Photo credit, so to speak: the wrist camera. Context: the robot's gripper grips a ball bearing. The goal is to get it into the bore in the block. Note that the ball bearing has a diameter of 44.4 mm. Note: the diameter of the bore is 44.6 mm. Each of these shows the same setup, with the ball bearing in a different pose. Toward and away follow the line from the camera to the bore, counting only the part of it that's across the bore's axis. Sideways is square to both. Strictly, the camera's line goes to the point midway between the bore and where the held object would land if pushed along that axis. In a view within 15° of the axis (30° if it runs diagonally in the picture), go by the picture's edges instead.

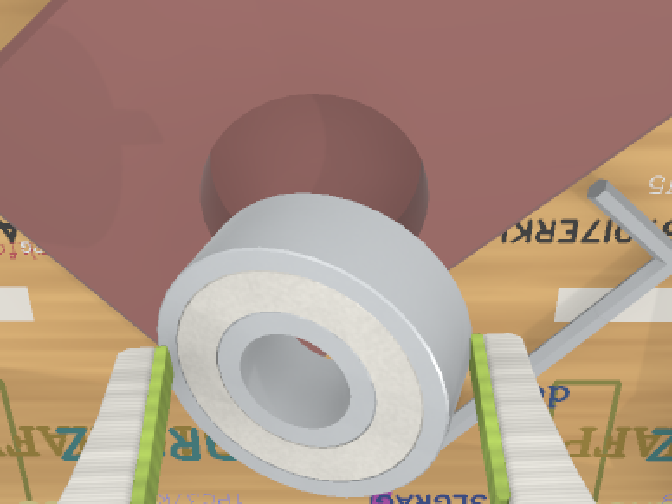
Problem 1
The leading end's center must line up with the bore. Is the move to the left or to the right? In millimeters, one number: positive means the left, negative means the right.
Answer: 3
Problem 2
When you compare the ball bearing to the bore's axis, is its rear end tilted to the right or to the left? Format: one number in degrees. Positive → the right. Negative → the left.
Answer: -20
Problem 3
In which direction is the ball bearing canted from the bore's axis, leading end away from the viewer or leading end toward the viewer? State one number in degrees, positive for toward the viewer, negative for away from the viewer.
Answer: 2
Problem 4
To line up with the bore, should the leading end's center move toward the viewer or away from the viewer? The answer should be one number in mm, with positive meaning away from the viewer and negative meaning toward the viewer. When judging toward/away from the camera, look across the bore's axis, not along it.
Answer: -1
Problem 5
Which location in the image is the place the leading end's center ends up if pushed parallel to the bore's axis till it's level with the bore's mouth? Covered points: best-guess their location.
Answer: [331, 203]
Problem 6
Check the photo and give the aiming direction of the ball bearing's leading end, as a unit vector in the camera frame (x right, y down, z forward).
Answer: [0.35, -0.46, 0.82]

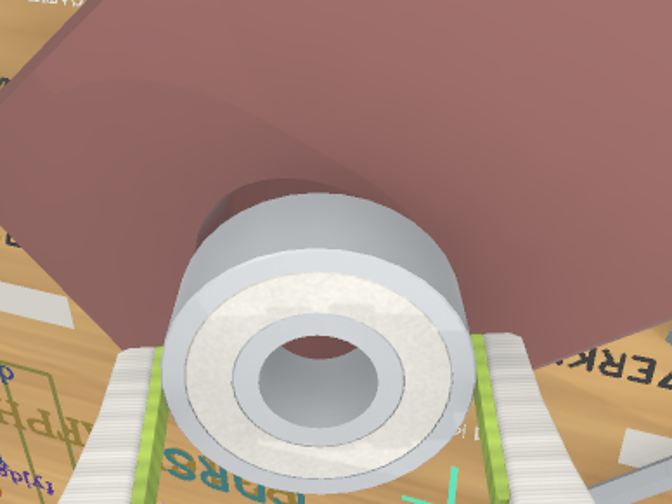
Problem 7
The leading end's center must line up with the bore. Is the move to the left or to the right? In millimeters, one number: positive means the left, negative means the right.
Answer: 3
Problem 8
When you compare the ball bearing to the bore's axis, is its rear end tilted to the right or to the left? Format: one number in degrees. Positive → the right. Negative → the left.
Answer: 15
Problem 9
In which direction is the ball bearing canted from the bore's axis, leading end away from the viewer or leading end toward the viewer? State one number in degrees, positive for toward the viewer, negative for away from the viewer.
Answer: -12
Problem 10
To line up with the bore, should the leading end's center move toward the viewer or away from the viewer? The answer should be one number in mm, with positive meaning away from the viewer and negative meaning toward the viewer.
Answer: 5
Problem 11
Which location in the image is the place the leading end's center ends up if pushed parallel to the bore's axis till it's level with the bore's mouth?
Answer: [339, 278]
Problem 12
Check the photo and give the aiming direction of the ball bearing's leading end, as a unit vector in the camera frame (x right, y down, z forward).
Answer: [0.01, -0.46, 0.89]

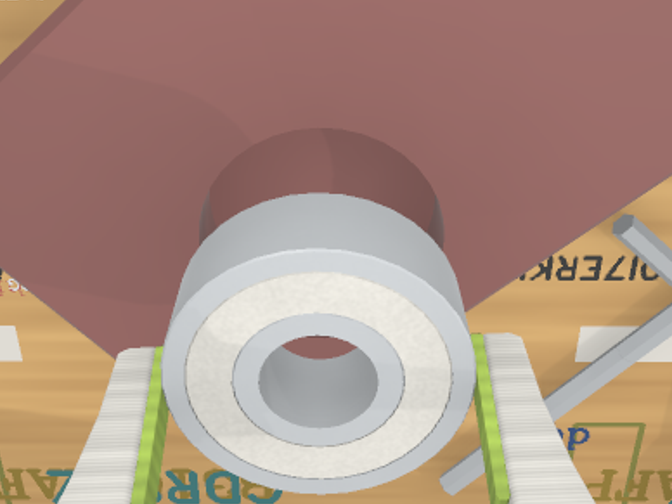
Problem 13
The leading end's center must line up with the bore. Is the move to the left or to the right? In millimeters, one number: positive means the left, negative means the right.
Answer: 0
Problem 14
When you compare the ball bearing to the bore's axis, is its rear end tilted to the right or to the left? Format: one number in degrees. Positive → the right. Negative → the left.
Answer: 0
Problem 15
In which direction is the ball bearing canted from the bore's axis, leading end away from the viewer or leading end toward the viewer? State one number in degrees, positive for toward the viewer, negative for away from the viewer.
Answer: 0
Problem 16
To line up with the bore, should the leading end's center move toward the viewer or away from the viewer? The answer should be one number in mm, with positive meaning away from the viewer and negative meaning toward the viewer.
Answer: 0
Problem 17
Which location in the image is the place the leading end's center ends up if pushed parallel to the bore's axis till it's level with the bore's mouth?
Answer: [321, 240]
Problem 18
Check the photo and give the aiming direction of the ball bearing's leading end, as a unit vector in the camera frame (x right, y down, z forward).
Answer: [0.01, -0.46, 0.89]

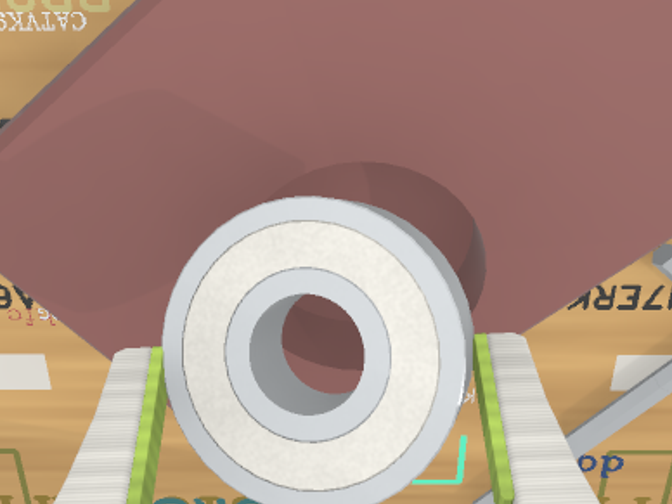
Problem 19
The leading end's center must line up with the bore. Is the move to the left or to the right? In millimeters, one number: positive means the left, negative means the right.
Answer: -5
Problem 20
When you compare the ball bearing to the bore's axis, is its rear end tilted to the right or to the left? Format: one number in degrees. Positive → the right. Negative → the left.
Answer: -13
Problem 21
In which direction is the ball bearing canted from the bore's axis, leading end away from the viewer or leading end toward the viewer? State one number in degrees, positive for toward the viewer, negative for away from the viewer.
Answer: -31
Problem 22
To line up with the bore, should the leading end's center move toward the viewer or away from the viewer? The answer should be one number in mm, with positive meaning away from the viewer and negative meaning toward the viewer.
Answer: 1
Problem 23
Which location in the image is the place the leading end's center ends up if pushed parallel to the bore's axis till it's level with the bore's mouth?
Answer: [332, 271]
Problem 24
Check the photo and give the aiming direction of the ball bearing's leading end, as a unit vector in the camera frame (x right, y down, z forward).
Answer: [0.25, 0.06, 0.97]

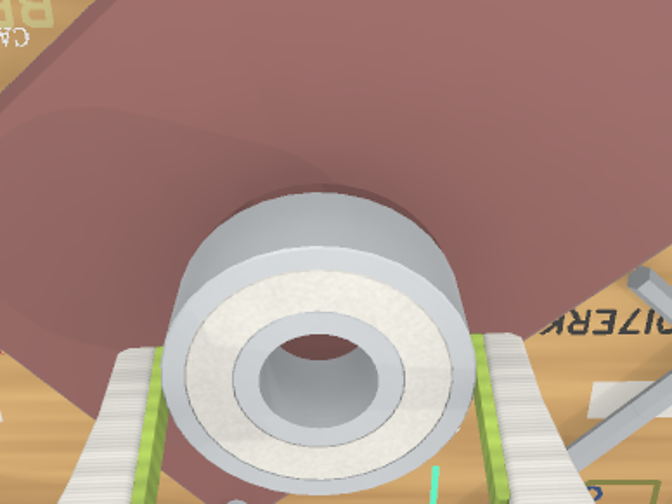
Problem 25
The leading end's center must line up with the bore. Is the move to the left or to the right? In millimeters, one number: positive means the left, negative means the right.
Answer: 0
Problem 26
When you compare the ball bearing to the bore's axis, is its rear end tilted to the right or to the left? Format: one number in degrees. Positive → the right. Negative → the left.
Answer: 0
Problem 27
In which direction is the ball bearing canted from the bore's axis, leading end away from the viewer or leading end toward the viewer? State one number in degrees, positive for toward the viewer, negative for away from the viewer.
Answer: 0
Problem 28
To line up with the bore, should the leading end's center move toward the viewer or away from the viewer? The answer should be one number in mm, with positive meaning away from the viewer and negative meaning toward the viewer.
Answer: 4
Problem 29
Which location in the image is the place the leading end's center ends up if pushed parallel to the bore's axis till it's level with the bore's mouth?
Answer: [319, 281]
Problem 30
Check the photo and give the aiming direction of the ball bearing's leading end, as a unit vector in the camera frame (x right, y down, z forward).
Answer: [-0.01, -0.44, 0.90]

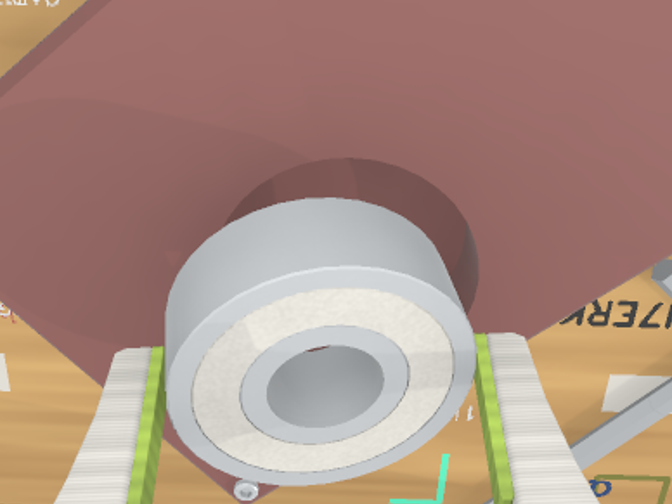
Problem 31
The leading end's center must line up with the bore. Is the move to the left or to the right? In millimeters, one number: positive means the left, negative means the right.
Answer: -6
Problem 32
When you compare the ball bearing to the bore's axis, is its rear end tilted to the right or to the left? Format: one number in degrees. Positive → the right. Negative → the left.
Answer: 10
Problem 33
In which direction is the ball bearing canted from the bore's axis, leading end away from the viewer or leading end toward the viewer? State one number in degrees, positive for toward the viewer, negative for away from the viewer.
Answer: 8
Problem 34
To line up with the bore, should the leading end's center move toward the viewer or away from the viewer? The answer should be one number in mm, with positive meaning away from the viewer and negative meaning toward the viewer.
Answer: 0
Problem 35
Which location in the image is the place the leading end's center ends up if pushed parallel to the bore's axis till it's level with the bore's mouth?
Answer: [311, 276]
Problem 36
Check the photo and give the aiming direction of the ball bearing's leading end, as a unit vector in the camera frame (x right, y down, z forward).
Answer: [-0.16, -0.56, 0.81]
